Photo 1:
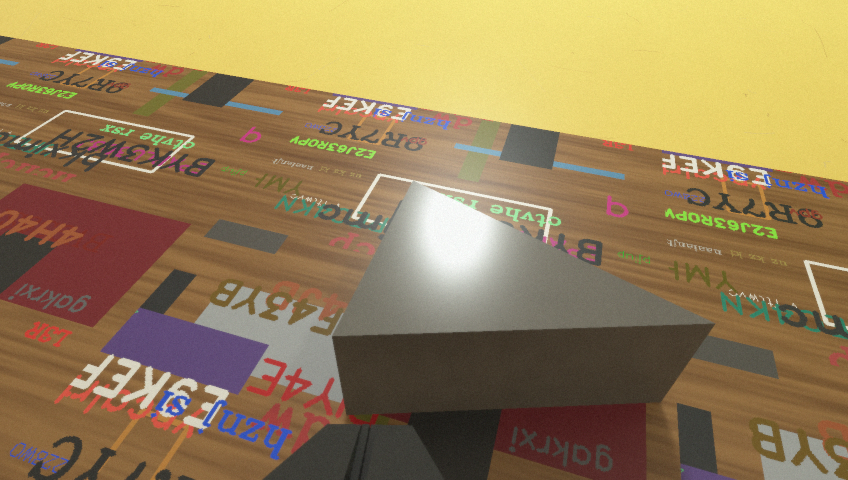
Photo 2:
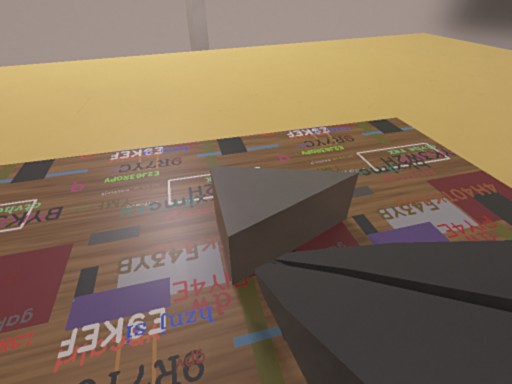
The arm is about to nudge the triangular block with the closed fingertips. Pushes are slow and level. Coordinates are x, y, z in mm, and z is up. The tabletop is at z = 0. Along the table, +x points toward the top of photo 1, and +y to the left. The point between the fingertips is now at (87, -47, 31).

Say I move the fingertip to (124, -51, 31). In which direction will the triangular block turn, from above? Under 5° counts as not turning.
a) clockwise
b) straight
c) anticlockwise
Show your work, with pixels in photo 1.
The push goes from (370, 444) to (396, 309).
In photo 1, it goes mostly up.
The center of mass is at (475, 314). Projected to the push's height, it's at (478, 288).
The push's line passes left of the center of mass.
Pushing up, left of the center of mass, turns it clockwise.
Answer: a
